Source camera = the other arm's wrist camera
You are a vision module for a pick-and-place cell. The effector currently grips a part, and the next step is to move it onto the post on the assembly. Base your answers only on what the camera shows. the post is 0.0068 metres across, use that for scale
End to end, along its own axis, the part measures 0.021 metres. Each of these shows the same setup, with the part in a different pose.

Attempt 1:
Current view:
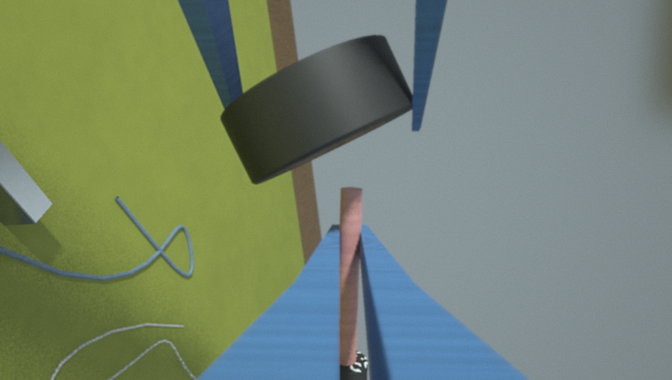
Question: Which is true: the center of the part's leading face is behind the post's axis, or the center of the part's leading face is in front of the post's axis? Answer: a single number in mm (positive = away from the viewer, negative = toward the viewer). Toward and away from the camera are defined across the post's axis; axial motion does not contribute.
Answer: -2.5

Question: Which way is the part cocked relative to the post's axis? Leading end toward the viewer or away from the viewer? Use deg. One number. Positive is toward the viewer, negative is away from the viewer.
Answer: 7.0
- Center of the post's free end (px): [351, 189]

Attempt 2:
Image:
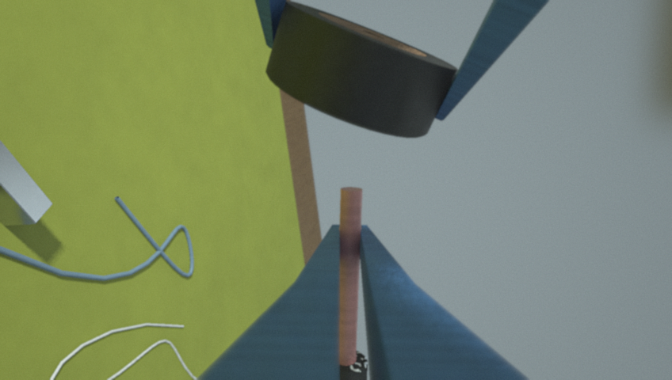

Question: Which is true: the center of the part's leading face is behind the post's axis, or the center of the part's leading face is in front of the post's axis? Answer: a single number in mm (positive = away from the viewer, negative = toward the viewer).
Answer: 6.6

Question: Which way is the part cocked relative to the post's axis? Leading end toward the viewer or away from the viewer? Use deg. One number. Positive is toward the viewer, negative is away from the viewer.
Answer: -12.8
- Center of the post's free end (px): [351, 189]

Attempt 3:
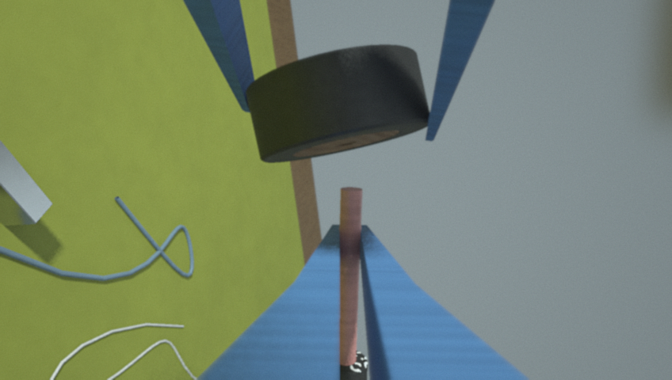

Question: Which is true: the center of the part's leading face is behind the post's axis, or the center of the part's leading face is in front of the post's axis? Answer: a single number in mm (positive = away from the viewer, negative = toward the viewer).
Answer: 2.9

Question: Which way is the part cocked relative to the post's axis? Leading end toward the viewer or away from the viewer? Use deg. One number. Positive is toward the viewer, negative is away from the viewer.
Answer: 10.8
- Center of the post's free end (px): [351, 189]

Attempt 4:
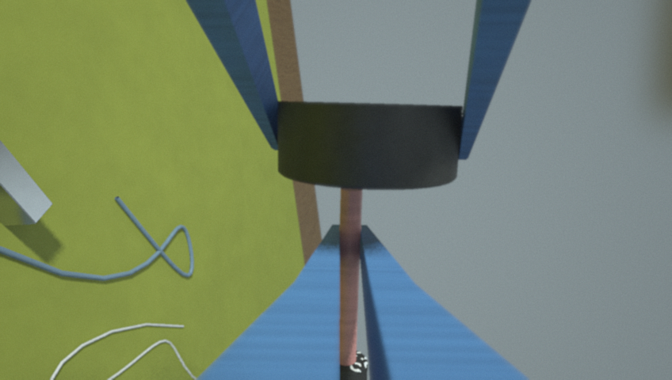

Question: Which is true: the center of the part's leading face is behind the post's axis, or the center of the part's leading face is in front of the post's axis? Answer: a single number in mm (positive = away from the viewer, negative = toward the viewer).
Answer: -0.8

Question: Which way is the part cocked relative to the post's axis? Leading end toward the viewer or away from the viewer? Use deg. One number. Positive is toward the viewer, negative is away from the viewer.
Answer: 0.0
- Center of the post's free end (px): [351, 189]

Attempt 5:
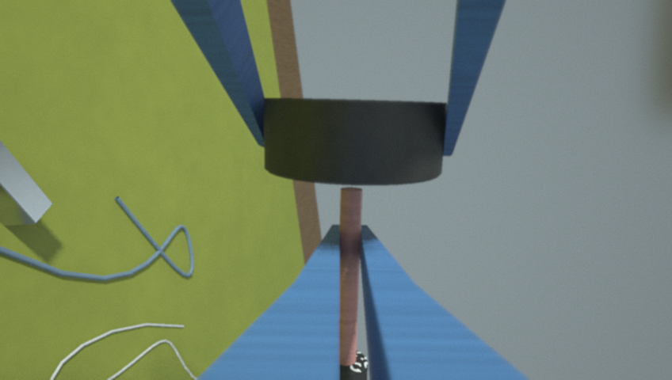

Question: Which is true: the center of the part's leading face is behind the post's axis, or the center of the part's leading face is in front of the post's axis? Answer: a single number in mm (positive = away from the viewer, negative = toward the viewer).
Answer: 0.0

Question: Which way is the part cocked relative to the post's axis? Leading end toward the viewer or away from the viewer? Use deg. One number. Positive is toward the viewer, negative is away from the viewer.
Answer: 0.0
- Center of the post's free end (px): [351, 189]
